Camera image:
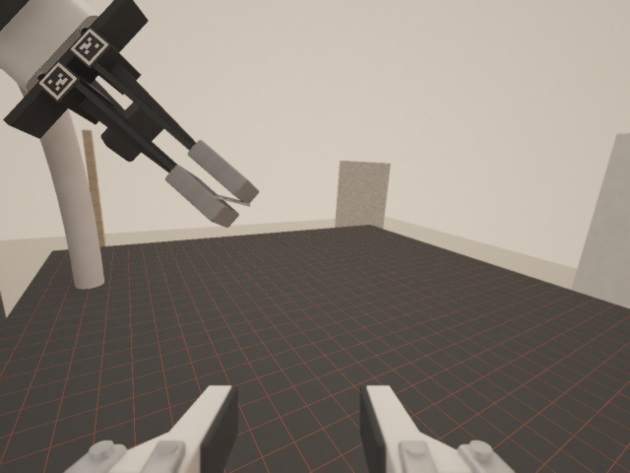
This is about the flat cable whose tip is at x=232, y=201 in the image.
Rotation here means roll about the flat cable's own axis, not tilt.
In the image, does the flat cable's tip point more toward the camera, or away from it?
toward
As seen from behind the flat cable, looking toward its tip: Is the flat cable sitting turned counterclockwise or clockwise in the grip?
clockwise
